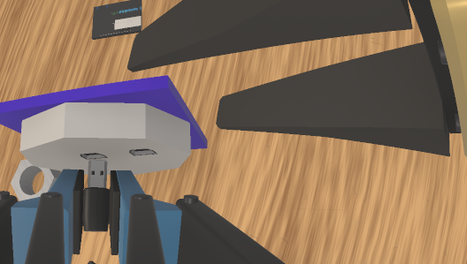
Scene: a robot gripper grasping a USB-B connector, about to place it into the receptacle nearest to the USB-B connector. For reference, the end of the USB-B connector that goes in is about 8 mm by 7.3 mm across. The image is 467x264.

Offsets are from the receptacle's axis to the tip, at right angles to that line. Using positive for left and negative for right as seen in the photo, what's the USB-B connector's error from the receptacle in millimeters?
-2 mm
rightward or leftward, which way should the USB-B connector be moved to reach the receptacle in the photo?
leftward
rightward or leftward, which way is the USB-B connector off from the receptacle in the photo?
rightward
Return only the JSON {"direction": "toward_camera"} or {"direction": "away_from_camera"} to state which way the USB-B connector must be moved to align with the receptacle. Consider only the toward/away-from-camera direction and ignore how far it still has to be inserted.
{"direction": "toward_camera"}
